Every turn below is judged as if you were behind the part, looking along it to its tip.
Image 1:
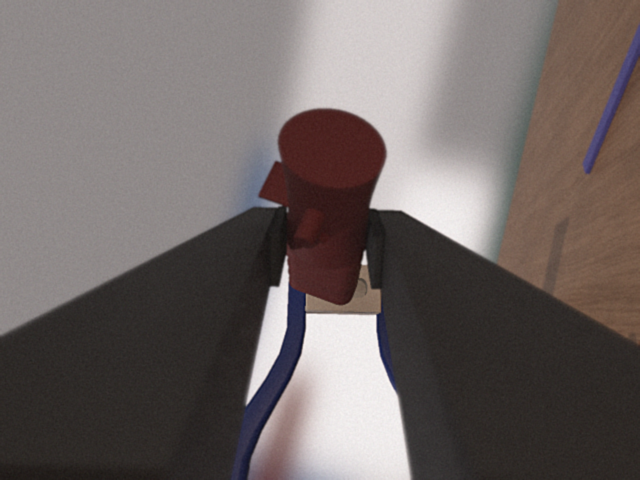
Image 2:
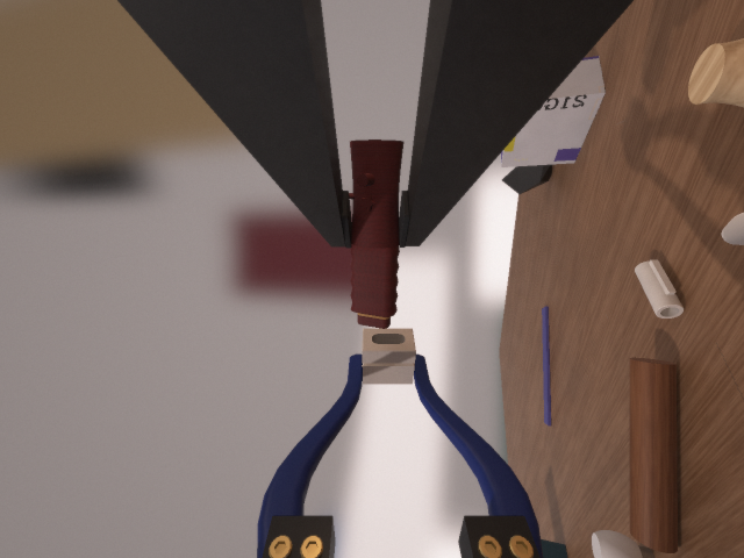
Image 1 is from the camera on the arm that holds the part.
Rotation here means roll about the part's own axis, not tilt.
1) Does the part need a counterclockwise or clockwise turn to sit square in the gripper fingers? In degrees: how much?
19° counterclockwise
